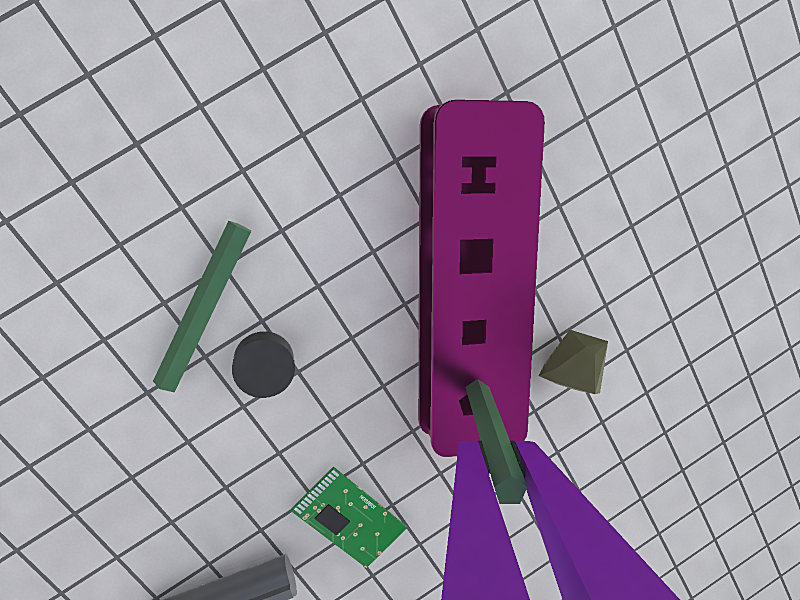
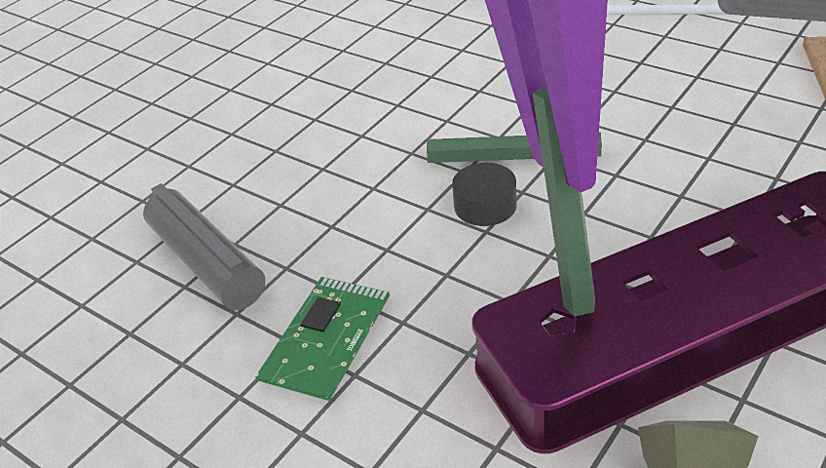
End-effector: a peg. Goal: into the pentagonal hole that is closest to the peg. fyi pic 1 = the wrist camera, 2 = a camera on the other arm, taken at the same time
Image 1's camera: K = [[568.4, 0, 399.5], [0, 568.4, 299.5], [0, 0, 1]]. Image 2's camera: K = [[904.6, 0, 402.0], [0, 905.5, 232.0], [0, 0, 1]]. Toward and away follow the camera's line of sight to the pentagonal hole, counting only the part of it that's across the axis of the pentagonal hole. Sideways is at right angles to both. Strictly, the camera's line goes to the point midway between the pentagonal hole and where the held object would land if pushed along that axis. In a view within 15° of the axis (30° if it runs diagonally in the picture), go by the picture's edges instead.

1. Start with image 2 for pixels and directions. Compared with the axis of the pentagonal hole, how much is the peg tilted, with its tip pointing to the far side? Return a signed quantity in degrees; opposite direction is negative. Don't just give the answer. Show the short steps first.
If it were straight, the peg would be seen about 44° from end-on
It's seen about 54° from end-on
Its tail end leans 54 - 44 = 10° to the far side, so its tip points to the near side
Final answer: -10
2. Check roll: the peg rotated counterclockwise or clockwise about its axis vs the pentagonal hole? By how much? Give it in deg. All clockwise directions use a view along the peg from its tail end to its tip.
0°
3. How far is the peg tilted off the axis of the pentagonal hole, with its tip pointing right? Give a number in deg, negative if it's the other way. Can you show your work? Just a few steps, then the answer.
Tip at (580, 306)
50 mm back along its center line: (559, 148)
If it were straight, that would be at (587, 164)
The difference has a component of 28.0 px left
At about 4.08 px/mm, that's 28.0 / 4.08 = 6.9 mm
Its tail end leans asin(6.9 / 50) = 8° that way, so its tip points right
Final answer: 8
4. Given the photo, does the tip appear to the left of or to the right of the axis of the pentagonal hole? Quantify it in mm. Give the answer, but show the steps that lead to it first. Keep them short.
Tip at (580, 306), pentagonal hole at (558, 321)
Gap along the axis ≈ 3.4 mm
Pushed straight in, it lands at (580, 314)
Its miss has a component of 21.6 px right
Scale that way ≈ 3.59 px/mm
Offset = 21.6 / 3.59 = 6.0 mm
Final answer: right, 6.0 mm
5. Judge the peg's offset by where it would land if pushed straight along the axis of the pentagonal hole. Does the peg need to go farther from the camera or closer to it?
Closer to the camera, by 3.2 mm.
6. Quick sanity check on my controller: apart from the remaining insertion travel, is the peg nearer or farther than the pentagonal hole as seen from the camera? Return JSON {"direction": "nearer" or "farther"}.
{"direction": "farther"}
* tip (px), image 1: (477, 390)
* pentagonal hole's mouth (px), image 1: (472, 403)
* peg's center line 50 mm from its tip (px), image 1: (500, 460)
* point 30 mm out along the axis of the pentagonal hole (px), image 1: (502, 439)
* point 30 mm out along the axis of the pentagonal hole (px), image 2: (560, 243)
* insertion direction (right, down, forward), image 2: [0.10, 0.75, 0.66]
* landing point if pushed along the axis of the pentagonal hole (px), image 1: (474, 387)
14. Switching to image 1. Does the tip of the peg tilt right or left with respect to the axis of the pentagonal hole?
right
